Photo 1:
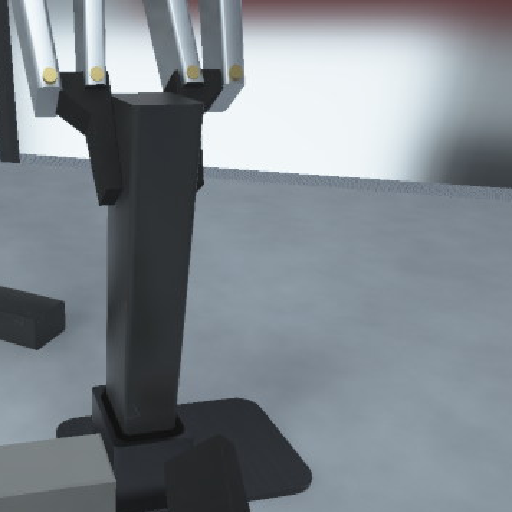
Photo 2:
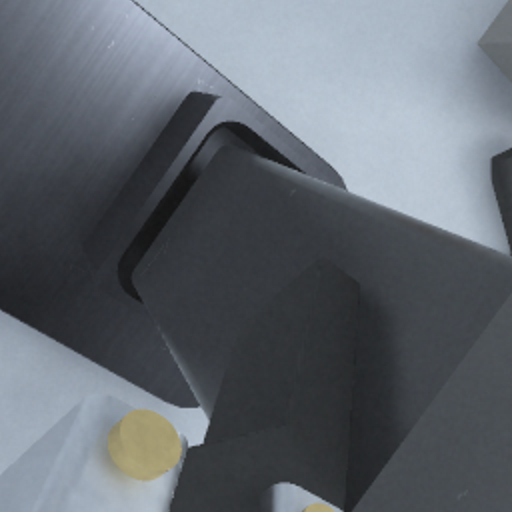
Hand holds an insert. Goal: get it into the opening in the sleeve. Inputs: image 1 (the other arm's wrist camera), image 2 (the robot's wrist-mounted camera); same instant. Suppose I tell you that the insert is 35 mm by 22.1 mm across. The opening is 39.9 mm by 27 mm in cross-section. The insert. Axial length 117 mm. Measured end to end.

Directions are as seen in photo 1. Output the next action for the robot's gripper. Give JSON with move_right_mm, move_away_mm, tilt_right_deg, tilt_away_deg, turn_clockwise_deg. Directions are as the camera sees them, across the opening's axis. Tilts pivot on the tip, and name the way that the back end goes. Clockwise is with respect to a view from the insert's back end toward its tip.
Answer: {"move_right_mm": 0.4, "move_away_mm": -1.3, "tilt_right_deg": 0, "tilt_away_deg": 0, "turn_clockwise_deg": 0}
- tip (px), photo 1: (139, 408)
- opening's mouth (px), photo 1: (139, 410)
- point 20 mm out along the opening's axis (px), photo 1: (141, 369)
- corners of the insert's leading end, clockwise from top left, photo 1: (105, 389), (152, 383), (176, 428), (124, 435)
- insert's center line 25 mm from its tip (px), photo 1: (141, 356)
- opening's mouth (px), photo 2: (224, 237)
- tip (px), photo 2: (220, 242)
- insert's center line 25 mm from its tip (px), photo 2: (249, 268)
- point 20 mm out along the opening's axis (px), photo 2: (247, 256)
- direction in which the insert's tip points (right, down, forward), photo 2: [-0.41, -0.36, 0.84]
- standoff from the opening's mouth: 0.2 mm
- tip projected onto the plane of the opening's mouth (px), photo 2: (220, 242)
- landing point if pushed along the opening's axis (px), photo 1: (139, 408)
